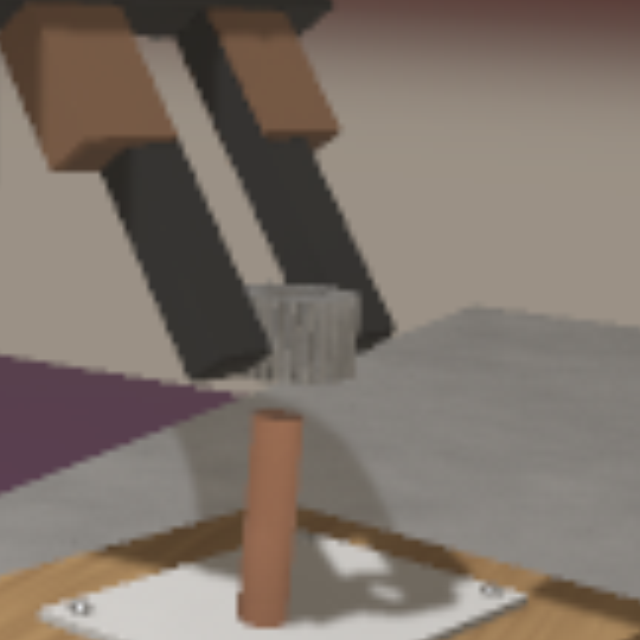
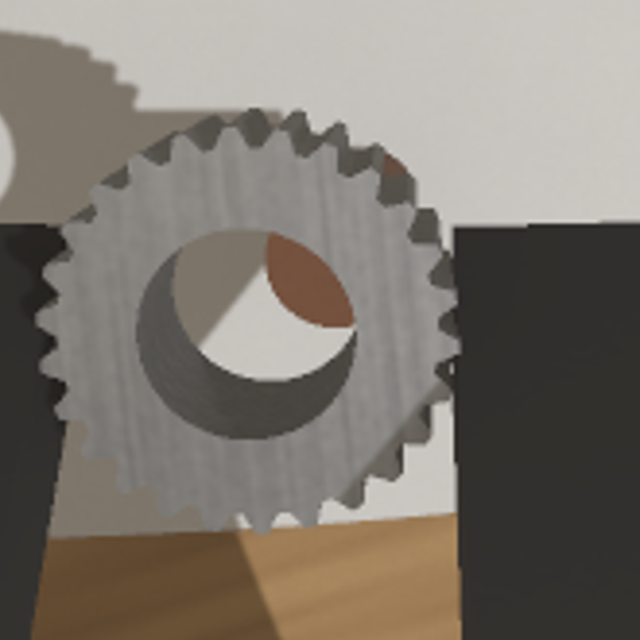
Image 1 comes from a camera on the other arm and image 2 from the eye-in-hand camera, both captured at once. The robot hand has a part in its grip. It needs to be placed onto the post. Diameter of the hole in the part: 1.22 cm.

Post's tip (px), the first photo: [278, 415]
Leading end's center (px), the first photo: [291, 372]
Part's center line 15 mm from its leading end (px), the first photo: [295, 293]
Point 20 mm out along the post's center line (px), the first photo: [287, 309]
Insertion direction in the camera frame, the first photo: [-0.07, 0.99, 0.13]
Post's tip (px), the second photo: [335, 260]
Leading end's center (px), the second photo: [268, 288]
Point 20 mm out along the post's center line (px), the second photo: [311, 308]
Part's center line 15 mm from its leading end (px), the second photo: [245, 334]
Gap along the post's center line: 7.6 mm
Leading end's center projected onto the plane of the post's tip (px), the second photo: [279, 271]
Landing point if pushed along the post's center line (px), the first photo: [288, 412]

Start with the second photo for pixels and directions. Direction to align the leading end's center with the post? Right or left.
Right

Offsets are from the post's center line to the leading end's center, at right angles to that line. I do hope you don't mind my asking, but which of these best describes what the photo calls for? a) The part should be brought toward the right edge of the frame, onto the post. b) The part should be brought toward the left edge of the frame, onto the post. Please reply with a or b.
a

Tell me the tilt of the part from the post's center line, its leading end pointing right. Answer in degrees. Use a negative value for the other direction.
-1.2

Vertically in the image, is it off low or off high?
Low

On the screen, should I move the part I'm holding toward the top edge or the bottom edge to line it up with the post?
top

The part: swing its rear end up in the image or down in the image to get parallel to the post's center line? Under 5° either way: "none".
none

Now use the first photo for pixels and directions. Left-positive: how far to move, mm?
1.8 mm

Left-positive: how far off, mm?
-1.8 mm
